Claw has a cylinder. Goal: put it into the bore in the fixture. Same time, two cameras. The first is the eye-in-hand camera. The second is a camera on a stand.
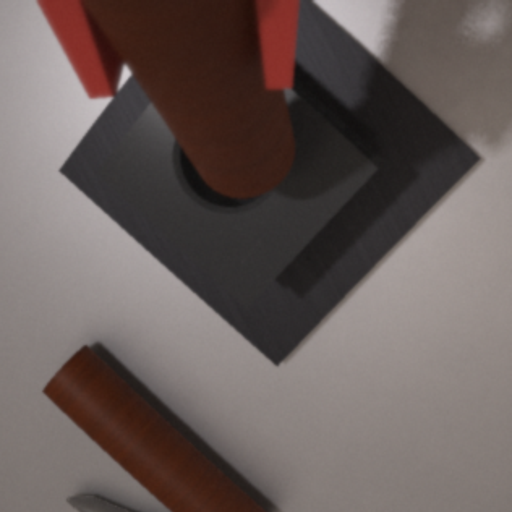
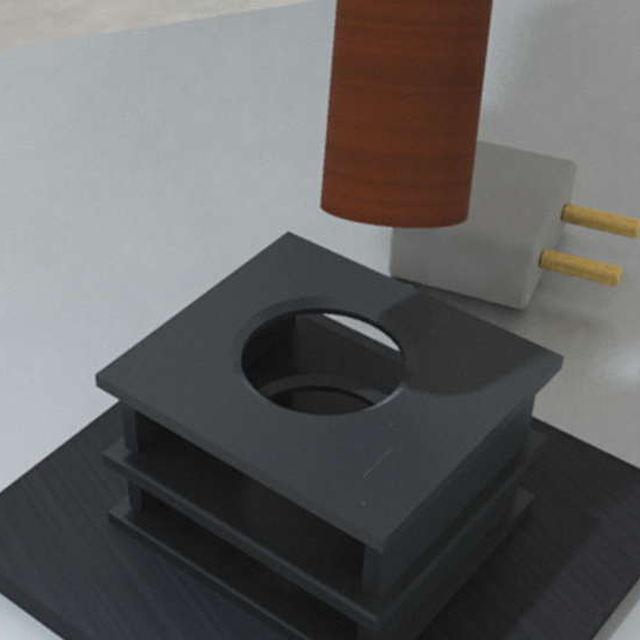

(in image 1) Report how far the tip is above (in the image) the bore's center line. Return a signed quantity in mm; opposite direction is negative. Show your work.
Tip at (244,150), bore at (228,156)
Gap along the axis ≈ 25.3 mm
Pushed straight in, it lands at (266,144)
Its miss has a component of 11.7 px up in the image
Scale that way ≈ 3.87 px/mm
Offset = 11.7 / 3.87 = 3.0 mm
Final answer: 3.0
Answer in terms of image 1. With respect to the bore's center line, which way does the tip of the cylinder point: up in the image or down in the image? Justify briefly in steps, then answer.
Tip at (244,150)
50 mm back along its center line: (204,54)
If it were straight, that would be at (176,169)
The difference has a component of 113.2 px up in the image
At about 6.26 px/mm, that's 113.2 / 6.26 = 18.1 mm
Its tail end leans asin(18.1 / 50) = 21° that way, so its tip points down in the image
Final answer: down
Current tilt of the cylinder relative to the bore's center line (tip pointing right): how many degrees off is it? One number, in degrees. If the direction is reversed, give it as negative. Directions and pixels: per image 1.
-5
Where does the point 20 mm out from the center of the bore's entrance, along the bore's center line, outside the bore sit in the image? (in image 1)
(207,162)
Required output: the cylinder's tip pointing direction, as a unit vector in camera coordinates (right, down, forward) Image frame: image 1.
[0.00, 0.01, 1.00]
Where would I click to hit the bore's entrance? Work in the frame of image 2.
(323,353)
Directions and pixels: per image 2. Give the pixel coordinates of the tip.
(393,210)
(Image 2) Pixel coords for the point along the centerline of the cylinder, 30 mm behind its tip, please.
(413,8)
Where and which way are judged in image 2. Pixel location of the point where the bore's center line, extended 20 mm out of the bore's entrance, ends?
(328,253)
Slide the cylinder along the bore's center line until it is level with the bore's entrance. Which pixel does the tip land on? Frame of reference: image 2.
(382,338)
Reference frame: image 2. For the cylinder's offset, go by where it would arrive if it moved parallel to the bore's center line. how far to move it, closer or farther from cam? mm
closer, 4.7 mm
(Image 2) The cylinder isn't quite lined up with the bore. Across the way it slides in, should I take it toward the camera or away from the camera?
toward
